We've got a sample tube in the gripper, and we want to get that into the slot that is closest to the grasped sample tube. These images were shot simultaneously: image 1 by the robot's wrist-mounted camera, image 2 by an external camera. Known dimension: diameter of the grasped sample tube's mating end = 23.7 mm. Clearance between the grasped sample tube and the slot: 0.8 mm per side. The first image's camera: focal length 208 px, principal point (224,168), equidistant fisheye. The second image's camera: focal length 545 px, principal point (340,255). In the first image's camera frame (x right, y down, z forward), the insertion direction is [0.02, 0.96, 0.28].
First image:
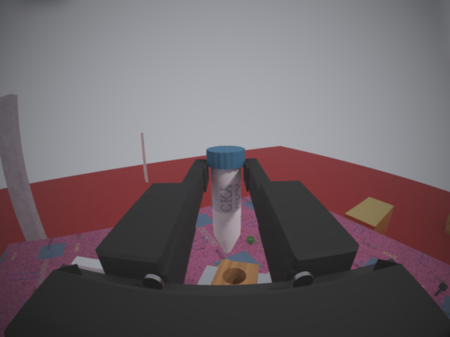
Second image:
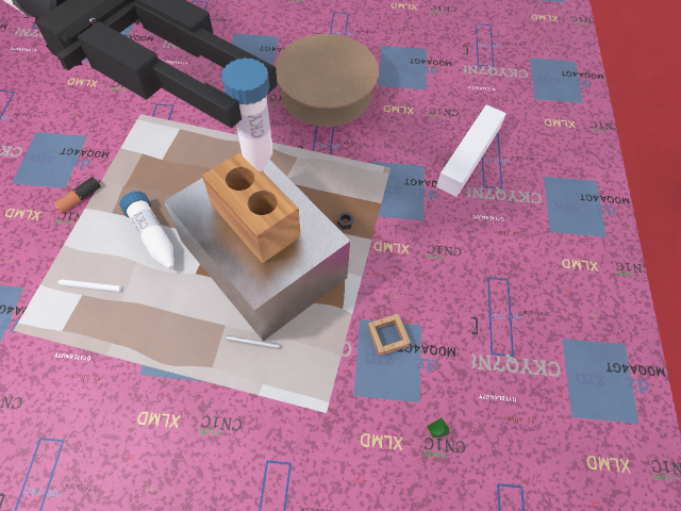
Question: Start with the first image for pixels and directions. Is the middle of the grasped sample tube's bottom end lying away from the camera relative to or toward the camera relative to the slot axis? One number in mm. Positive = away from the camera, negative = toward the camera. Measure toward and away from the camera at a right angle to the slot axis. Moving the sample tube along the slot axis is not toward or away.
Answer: -3.1
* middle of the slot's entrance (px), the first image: (234,275)
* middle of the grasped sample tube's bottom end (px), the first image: (227,251)
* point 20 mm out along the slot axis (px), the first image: (234,262)
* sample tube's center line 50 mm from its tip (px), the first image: (226,203)
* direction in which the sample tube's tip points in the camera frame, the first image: [0.02, 0.96, 0.28]
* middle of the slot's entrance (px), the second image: (262,202)
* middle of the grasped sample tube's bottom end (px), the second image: (260,168)
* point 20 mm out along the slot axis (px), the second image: (260,188)
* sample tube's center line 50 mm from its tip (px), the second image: (253,124)
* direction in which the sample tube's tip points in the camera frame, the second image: [-0.03, 0.49, 0.87]
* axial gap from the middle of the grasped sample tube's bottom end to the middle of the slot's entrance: 36.9 mm
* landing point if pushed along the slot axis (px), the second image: (264,195)
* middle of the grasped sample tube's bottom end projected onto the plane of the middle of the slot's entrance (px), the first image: (227,277)
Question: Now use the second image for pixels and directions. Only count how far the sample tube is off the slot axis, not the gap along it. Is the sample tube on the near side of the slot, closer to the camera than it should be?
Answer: No
